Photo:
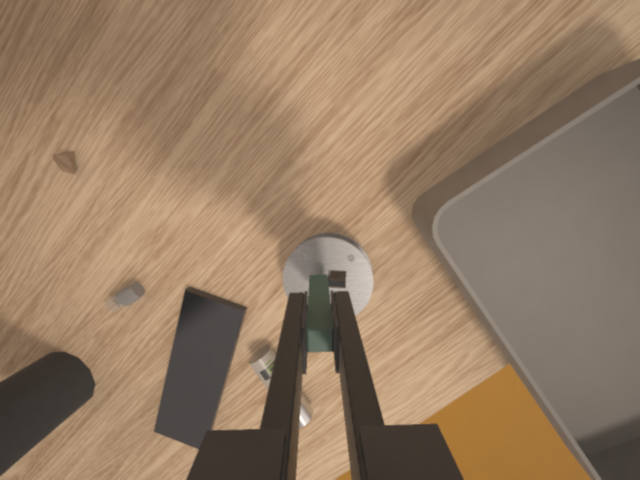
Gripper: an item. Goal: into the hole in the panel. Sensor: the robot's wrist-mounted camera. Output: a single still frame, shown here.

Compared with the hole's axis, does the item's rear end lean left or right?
right

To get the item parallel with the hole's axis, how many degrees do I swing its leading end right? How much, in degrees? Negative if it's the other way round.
8

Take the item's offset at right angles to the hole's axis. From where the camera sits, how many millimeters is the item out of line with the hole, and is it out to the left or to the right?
11 mm, to the left

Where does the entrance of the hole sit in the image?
(336, 279)

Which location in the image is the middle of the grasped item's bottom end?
(318, 282)

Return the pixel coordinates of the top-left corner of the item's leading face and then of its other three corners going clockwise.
(310, 275), (326, 275), (326, 289), (311, 290)

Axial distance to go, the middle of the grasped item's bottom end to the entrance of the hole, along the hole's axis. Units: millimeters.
9 mm

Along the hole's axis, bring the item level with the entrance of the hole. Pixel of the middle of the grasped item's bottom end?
(320, 277)
